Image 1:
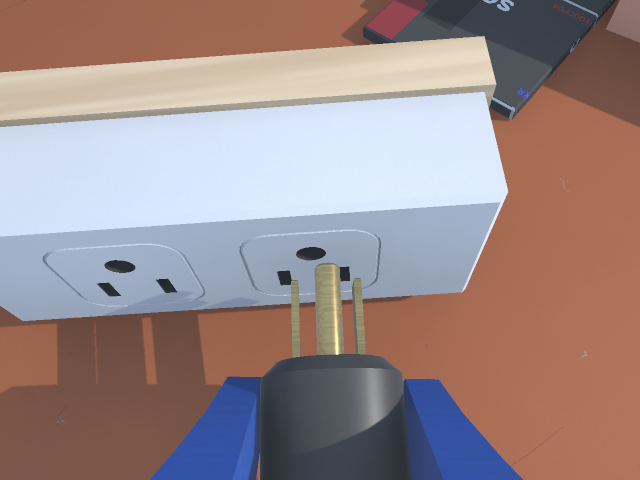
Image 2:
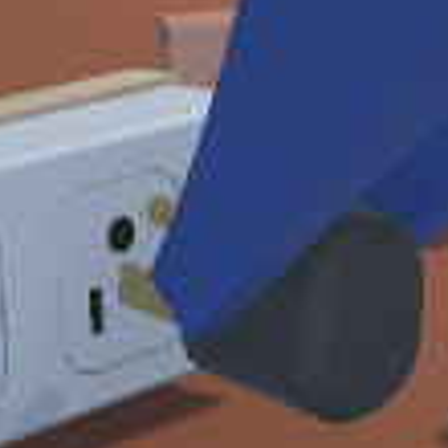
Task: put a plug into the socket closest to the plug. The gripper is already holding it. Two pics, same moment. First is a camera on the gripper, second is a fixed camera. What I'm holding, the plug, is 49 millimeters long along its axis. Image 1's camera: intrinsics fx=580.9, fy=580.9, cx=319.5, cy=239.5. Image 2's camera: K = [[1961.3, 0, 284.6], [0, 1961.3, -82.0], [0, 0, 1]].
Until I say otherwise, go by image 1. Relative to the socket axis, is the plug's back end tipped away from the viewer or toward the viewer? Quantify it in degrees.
6.6° away

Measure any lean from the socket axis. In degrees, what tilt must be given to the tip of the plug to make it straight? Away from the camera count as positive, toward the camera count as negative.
+6.6°

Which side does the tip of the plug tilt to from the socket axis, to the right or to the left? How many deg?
0.9° right

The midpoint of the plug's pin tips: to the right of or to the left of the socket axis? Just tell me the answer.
Right

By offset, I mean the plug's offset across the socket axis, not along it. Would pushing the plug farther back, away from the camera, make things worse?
No

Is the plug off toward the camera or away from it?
toward
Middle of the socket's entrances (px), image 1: (312, 266)
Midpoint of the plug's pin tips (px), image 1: (326, 275)
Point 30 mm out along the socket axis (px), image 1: (319, 412)
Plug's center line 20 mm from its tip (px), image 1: (330, 377)
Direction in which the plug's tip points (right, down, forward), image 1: [-0.04, -0.93, 0.36]
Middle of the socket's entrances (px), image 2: (123, 270)
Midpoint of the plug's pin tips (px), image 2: (152, 243)
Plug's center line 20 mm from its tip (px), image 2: (239, 275)
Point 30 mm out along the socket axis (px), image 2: (256, 297)
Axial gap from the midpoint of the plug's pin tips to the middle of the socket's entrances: 4.2 mm
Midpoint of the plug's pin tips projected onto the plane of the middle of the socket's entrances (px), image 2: (134, 240)
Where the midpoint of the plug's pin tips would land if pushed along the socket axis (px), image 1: (325, 256)
